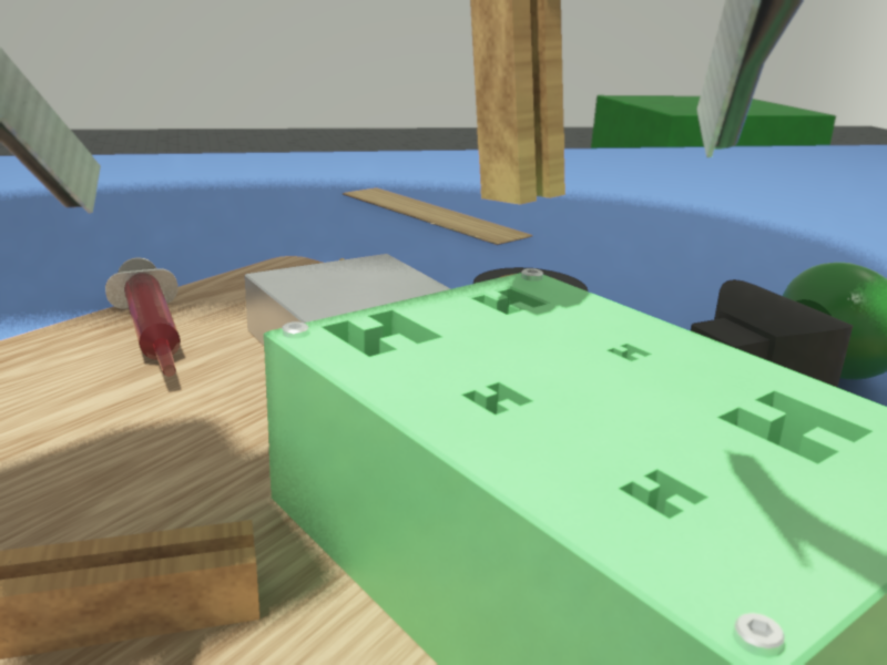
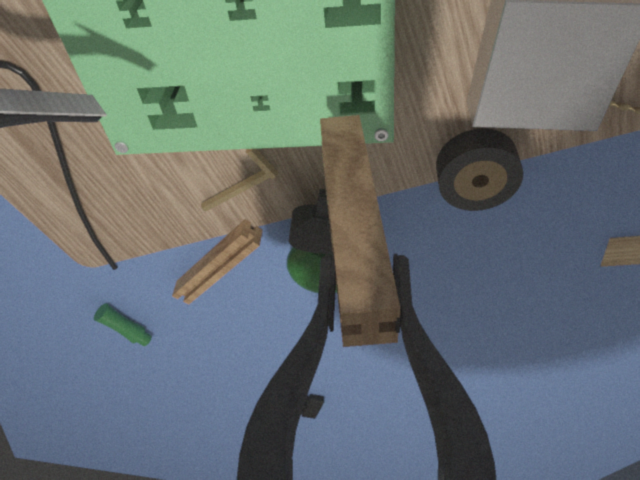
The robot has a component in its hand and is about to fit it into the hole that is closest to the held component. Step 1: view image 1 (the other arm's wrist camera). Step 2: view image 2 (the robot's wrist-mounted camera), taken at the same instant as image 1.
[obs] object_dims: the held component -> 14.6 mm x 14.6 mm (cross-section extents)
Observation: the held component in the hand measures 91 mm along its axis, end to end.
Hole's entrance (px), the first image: (508, 299)
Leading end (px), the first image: (522, 196)
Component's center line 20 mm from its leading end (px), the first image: (519, 112)
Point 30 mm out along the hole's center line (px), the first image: (517, 188)
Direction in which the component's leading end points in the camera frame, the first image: [0.07, 0.94, 0.33]
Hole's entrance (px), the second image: (356, 98)
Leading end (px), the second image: (340, 133)
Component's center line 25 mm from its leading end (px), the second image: (346, 173)
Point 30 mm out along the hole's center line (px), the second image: (355, 141)
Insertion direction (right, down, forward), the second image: [0.05, -0.75, 0.66]
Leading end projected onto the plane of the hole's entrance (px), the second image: (342, 91)
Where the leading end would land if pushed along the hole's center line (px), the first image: (514, 308)
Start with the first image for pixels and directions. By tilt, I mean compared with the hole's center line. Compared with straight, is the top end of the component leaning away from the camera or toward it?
Away
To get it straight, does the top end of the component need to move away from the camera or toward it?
Toward
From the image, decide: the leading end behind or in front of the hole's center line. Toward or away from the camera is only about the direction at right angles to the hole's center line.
In front
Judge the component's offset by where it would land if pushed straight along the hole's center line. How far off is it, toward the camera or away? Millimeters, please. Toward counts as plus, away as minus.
+7 mm
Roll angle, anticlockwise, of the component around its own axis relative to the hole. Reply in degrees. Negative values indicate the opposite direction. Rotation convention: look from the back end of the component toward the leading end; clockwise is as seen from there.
-2
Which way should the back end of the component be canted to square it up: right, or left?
It should be canted right.
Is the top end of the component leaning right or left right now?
Left
